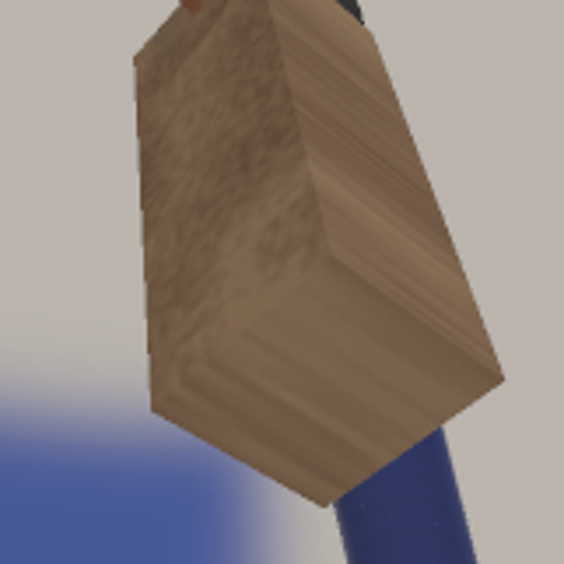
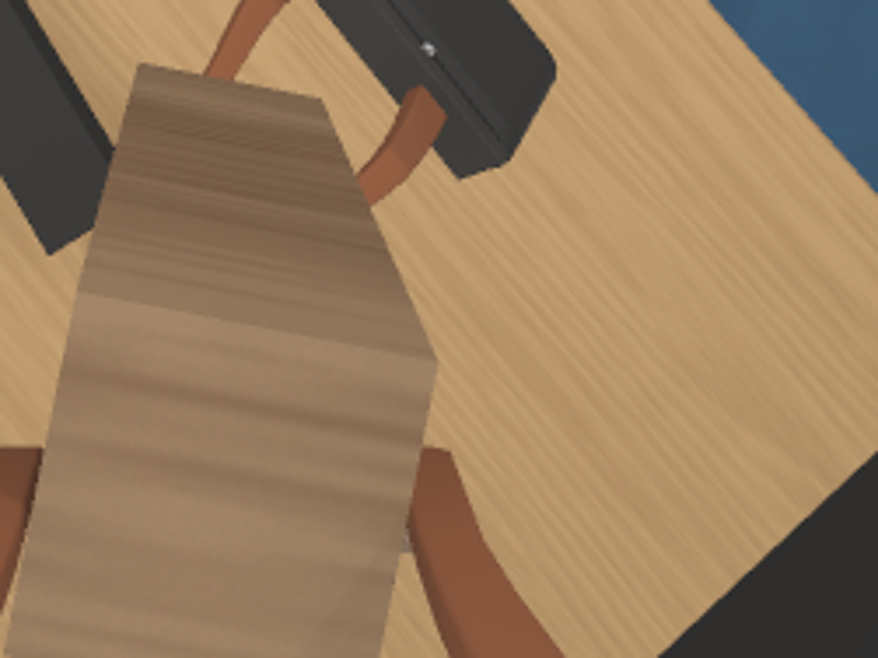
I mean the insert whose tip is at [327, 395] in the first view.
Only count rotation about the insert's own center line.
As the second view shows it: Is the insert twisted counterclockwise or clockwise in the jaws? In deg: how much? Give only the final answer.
Clockwise, 11 degrees
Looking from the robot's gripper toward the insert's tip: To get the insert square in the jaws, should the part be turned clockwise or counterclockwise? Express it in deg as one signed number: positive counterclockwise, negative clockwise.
11
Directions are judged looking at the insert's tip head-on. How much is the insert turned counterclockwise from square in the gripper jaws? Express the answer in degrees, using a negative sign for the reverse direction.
11
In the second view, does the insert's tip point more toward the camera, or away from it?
Away
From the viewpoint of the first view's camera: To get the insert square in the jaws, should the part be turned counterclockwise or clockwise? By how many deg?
Clockwise, 11 degrees
